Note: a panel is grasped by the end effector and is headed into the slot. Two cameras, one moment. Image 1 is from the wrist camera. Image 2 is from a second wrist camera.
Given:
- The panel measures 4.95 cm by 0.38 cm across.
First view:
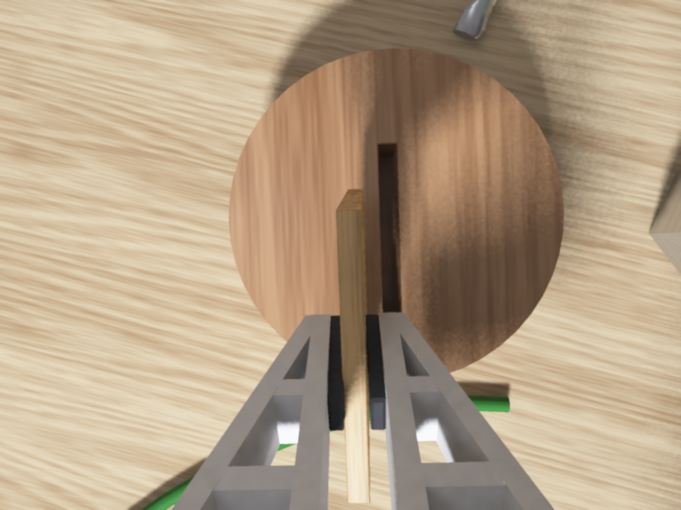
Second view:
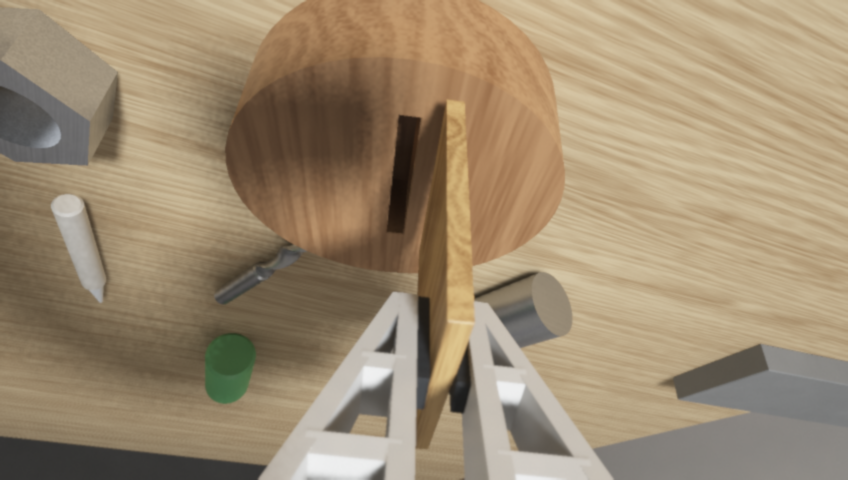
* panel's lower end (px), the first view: [358, 283]
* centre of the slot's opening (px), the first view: [390, 234]
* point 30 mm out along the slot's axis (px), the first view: [396, 231]
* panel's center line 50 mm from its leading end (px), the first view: [354, 353]
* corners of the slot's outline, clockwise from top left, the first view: [377, 143], [397, 143], [402, 324], [383, 325]
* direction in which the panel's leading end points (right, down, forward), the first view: [0.05, -0.18, 0.98]
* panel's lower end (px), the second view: [438, 186]
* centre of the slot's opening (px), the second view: [401, 184]
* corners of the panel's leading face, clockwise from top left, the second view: [446, 98], [464, 101], [432, 251], [419, 250]
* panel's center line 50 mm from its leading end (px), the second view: [436, 372]
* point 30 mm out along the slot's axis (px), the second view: [391, 279]
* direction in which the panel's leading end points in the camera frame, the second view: [0.03, -0.74, 0.67]
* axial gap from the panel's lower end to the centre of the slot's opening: 9.5 mm
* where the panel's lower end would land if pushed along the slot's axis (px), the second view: [439, 157]
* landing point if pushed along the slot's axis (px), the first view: [359, 280]
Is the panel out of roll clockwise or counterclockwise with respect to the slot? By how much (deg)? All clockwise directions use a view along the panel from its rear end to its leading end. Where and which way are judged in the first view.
0°
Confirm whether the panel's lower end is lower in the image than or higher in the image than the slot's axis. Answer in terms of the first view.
lower
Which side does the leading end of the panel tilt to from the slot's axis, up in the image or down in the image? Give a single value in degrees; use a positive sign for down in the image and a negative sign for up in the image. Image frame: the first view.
-10
